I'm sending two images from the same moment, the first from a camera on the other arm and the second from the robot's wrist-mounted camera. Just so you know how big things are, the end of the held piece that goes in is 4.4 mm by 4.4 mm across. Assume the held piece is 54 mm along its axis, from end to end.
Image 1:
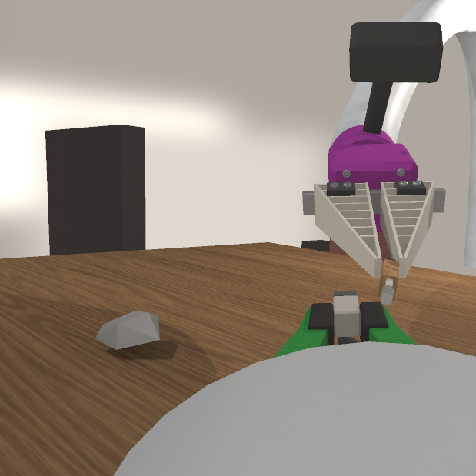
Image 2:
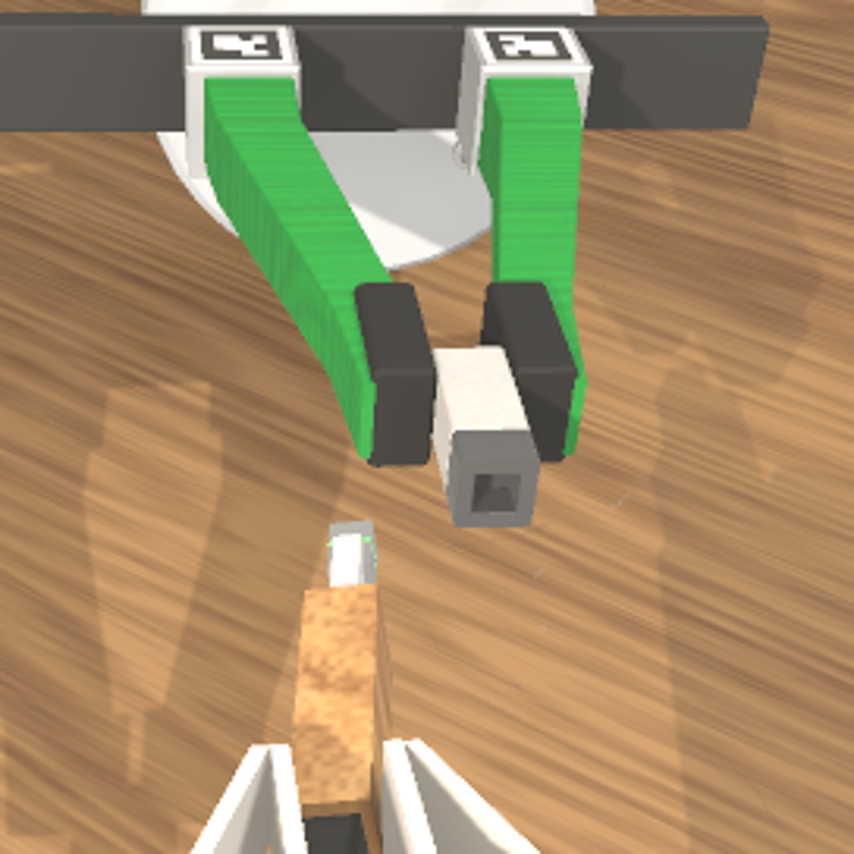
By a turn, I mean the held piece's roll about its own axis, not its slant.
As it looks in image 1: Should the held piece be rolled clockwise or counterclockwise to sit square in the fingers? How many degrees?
Counterclockwise, 12°
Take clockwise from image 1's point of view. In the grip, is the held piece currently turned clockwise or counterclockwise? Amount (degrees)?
Clockwise, 12°
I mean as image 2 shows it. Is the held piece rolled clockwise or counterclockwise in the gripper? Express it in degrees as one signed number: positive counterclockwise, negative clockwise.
+12
